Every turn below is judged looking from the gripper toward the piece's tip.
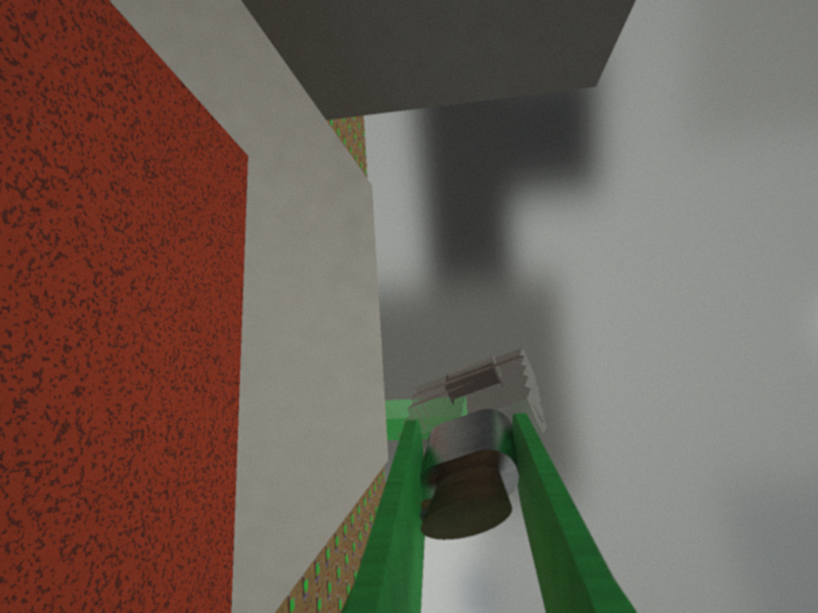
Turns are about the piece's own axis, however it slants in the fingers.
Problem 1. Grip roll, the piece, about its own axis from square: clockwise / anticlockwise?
Anticlockwise
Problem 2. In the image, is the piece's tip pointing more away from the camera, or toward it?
Away
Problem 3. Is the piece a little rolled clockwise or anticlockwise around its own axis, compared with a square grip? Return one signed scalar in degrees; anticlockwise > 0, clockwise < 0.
19
